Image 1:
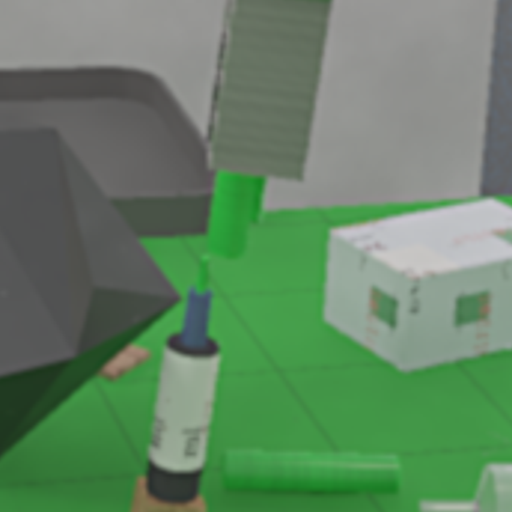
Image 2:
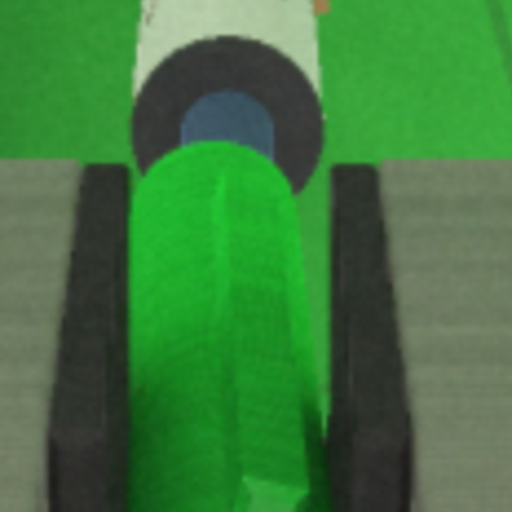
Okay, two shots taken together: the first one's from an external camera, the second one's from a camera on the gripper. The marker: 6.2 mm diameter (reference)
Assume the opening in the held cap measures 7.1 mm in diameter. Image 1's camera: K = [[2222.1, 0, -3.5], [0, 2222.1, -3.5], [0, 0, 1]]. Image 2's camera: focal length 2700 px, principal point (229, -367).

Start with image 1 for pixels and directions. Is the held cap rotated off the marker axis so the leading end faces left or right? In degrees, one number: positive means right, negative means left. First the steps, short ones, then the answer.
Leading end at (226, 250)
10 mm back along its center line: (232, 211)
If it were straight, that would be at (232, 210)
The difference has a component of 0.1 px right
At about 4.32 px/mm, that's 0.1 / 4.32 = 0.0 mm
Its back end leans asin(0.0 / 10) = 0° that way
Final answer: 0
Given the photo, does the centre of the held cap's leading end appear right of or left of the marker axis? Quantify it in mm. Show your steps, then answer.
Leading end at (226, 250), marker at (205, 257)
Gap along the axis ≈ 2.0 mm
Pushed straight on, it lands at (225, 258)
Its miss has a component of 19.3 px right
Scale that way ≈ 4.3 px/mm
Offset = 19.3 / 4.3 = 4.5 mm
Final answer: Right, 4.5 mm
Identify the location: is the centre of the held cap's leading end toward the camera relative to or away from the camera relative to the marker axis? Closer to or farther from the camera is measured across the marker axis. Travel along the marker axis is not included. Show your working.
Image 1: leading end at (226, 250), marker at (205, 257)
Image 2: leading end at (213, 217), marker at (227, 276)
Let g be the gap along the axis, d the offset away from image 1's camera, and s the offset to the right in image 1
s ≈ 4.5 mm
In image 1 it looks 2.2 mm out along the axis: 0.93 g + 0.36 d = 2.2
In image 2 it looks -0.8 mm across the axis (right is positive): -1.0 d + 0.07 s = -0.8
Solving: g = 1.9 mm, d = 1.1 mm
Final answer: Away
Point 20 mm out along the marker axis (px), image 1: (217, 177)
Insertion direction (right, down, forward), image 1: [-0.11, 0.96, 0.27]
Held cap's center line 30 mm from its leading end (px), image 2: (227, 483)
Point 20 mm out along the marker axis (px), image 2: (226, 446)
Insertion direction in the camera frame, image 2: [0.00, -0.20, 0.98]
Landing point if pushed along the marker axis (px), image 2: (213, 203)
